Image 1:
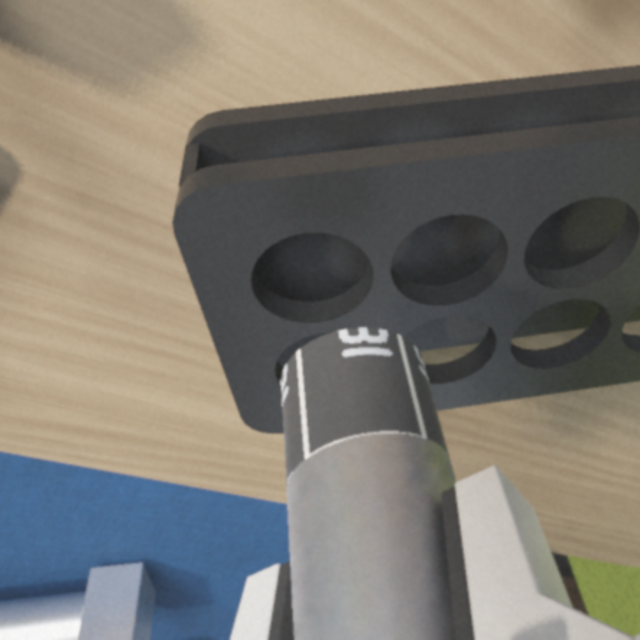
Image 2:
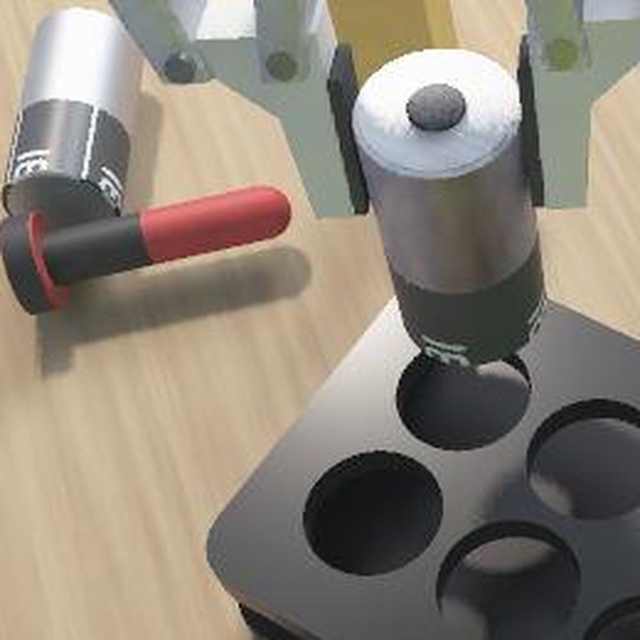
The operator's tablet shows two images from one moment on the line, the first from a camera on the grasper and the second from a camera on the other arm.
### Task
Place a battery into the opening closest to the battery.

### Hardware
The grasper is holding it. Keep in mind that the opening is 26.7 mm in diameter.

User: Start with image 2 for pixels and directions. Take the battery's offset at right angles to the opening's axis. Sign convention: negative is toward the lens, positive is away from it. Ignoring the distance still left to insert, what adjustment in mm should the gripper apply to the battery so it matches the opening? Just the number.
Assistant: 2.5
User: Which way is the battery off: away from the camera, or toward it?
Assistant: toward
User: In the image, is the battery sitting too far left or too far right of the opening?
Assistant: Right
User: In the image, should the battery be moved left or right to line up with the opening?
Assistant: Left
